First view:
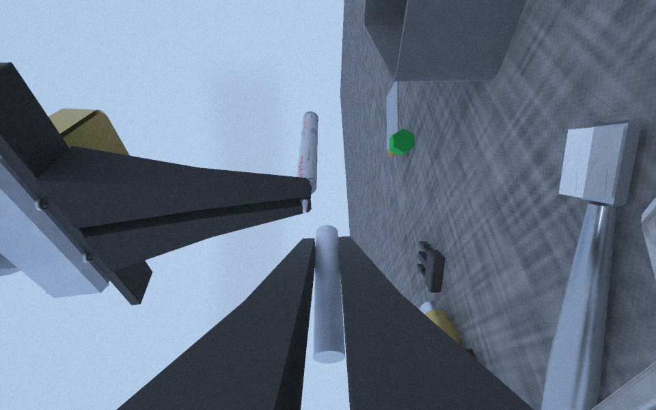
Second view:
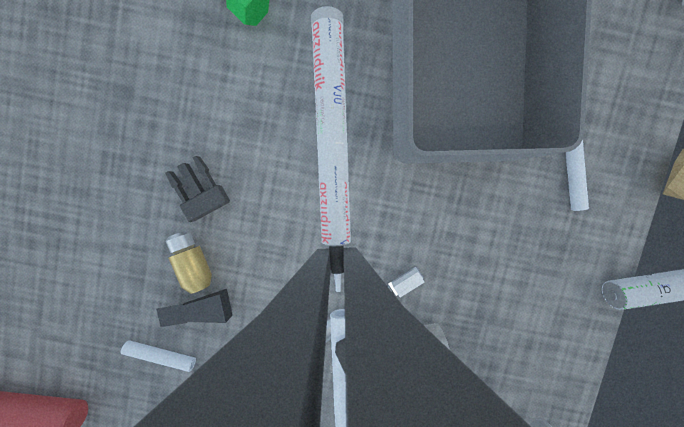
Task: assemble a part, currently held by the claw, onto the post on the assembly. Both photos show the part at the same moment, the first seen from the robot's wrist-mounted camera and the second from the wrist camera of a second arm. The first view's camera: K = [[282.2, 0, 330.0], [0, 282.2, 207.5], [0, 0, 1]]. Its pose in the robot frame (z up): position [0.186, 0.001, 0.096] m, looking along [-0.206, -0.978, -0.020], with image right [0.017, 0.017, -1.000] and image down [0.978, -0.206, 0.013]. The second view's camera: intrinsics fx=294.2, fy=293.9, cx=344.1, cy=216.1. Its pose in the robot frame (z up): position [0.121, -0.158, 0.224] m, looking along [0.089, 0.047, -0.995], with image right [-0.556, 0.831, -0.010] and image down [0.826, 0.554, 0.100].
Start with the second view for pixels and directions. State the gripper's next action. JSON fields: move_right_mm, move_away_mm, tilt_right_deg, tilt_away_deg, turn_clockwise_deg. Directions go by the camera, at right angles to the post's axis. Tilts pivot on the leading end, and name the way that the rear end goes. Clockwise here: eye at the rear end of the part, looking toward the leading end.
{"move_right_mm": -1.0, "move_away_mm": -10.8, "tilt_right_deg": 0, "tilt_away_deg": 0, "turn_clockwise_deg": 0}
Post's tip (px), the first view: (304, 212)
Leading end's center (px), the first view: (326, 232)
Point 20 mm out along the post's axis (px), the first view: (302, 242)
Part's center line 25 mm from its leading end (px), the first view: (327, 279)
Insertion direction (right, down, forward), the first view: [-0.02, -0.67, 0.74]
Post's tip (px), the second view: (338, 291)
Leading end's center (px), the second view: (341, 313)
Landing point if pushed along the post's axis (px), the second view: (340, 282)
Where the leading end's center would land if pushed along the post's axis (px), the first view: (326, 210)
